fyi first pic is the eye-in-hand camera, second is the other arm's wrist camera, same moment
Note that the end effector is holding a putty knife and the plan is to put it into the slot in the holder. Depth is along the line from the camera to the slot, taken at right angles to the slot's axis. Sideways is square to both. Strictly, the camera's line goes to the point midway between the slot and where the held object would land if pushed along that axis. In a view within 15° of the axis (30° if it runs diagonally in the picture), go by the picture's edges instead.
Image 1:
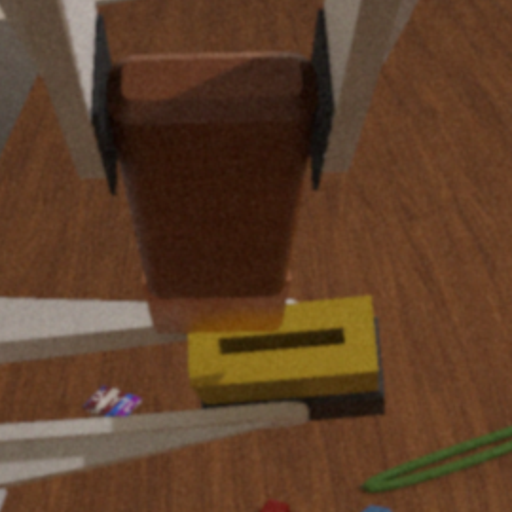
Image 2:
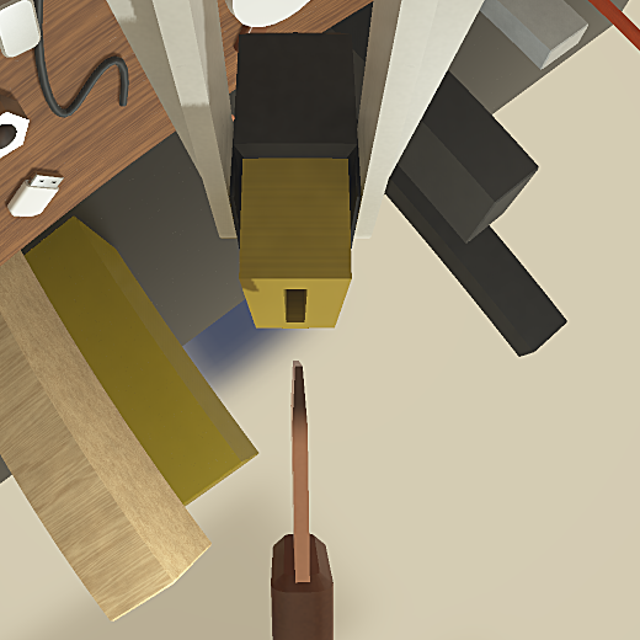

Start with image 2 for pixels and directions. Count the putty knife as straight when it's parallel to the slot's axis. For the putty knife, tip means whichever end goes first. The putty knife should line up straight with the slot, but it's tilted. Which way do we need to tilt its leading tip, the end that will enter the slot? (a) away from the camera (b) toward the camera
a
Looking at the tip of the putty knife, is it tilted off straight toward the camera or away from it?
Toward
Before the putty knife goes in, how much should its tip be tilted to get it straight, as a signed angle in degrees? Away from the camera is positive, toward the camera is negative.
+9.2°
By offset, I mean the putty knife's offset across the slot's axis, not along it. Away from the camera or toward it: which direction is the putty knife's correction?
Away from the camera.
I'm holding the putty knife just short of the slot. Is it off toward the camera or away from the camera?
It's off toward the camera.
